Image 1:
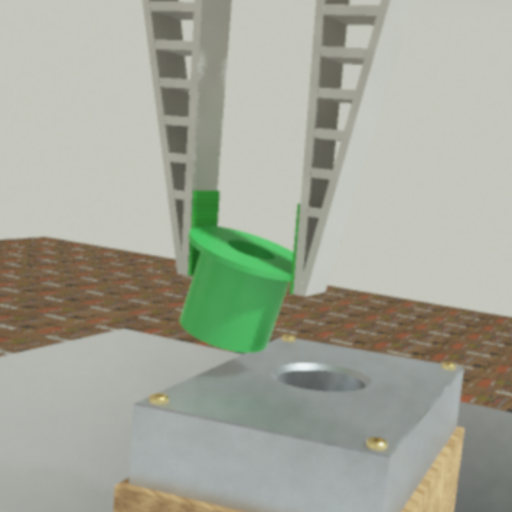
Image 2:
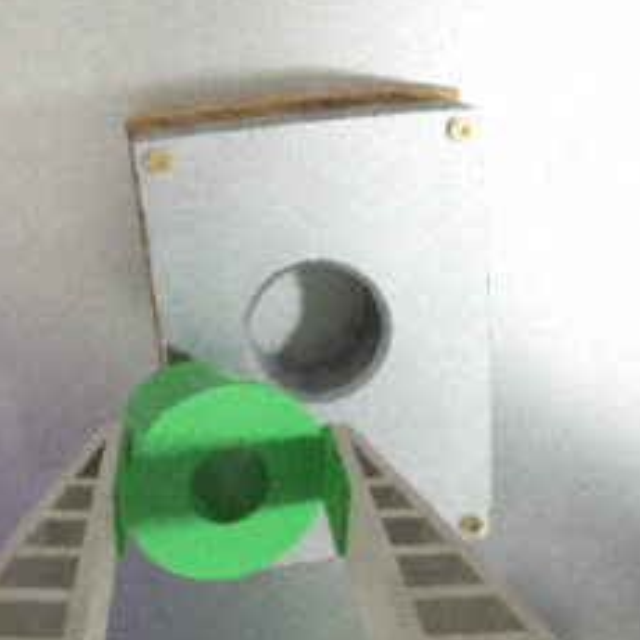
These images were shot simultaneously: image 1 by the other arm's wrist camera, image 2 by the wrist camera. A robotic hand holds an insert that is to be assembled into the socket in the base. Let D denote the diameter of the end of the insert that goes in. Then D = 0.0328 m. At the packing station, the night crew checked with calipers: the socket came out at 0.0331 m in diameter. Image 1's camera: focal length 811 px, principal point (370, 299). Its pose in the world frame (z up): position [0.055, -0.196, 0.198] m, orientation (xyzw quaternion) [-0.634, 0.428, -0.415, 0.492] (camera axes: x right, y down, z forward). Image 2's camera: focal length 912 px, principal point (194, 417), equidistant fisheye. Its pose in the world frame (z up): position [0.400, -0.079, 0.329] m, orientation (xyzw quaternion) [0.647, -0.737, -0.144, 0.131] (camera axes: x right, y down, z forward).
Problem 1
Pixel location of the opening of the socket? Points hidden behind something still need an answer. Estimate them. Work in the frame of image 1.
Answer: (321, 376)
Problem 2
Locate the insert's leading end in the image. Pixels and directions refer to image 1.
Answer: (224, 331)
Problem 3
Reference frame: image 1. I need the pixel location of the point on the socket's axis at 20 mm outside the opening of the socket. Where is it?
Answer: (326, 324)
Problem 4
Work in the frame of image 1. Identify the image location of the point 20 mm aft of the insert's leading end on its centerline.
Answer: (240, 281)
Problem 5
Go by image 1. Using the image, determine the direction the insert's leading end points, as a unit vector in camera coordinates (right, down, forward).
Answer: [-0.34, 0.90, 0.26]
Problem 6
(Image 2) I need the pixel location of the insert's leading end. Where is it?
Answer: (187, 427)
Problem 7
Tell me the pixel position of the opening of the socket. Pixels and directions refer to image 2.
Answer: (317, 333)
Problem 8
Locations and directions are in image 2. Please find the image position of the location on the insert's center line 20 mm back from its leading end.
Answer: (212, 461)
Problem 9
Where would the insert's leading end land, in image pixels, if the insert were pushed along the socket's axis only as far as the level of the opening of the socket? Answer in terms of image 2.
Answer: (187, 404)
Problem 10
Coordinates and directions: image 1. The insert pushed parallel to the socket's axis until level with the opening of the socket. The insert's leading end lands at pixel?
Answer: (221, 369)
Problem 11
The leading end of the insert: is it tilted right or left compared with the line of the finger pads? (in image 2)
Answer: Left
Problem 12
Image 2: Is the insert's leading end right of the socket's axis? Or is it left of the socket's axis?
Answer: Left
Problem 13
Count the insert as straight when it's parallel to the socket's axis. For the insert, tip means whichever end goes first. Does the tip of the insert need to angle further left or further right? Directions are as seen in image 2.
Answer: Further right
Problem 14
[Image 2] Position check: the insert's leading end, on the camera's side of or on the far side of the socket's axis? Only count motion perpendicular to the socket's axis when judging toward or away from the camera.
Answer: Far side
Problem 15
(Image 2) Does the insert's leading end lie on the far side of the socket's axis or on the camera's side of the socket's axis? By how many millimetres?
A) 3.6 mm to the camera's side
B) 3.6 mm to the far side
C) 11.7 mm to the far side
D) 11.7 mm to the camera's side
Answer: C
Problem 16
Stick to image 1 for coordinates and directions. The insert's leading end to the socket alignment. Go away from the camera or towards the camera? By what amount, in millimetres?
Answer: 0.5 mm away
